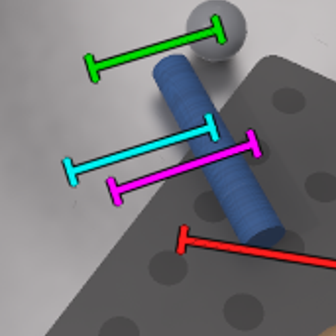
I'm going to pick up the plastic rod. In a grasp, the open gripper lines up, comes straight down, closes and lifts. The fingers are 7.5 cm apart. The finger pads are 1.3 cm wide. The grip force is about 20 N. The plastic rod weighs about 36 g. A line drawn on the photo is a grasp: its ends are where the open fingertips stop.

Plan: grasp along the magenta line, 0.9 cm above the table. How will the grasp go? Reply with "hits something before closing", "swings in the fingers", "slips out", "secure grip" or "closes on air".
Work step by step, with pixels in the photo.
Open fingertips: [114, 191] and [253, 143]
Way in: clear.
The fingers overlap it by 1.2 cm from their tips.
Width at the pads: 2.0 cm
Once gripped, the pads press on it head-on.
Weight: about 36 g
Center of mass: [213, 147], 0.5 cm horizontally from the middle of where it's gripped
The pads can hold that.
Answer: secure grip
